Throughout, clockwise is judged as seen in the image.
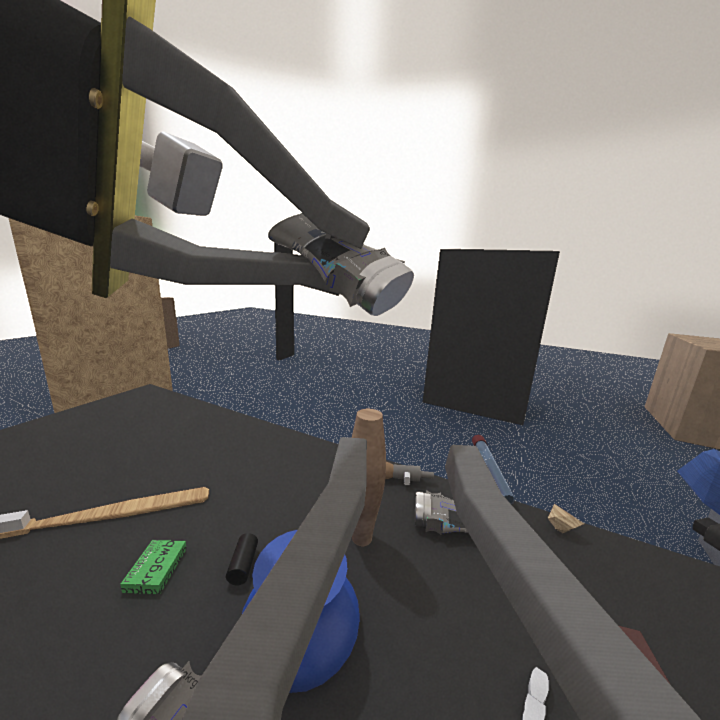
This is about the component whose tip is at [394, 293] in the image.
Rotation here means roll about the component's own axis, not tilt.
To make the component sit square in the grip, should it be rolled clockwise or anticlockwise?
clockwise

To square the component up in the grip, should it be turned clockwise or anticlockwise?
clockwise
